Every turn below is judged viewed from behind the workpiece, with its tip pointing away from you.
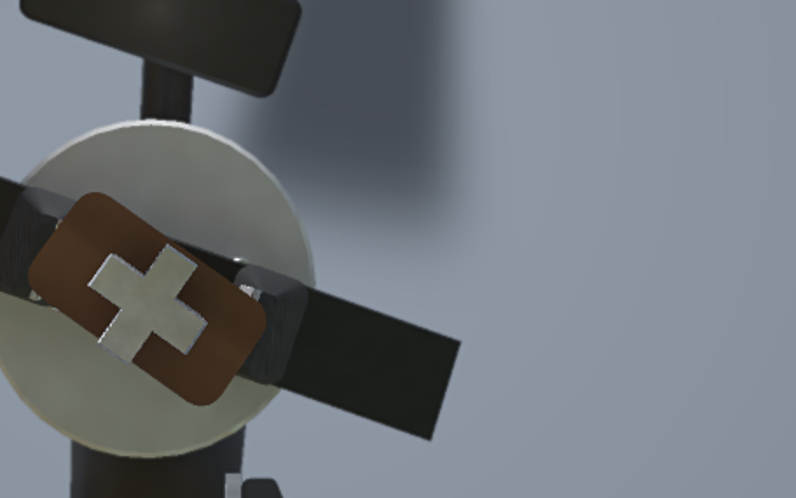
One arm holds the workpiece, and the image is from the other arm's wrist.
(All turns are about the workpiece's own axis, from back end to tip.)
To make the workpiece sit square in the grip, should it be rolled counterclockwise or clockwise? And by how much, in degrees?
15° clockwise
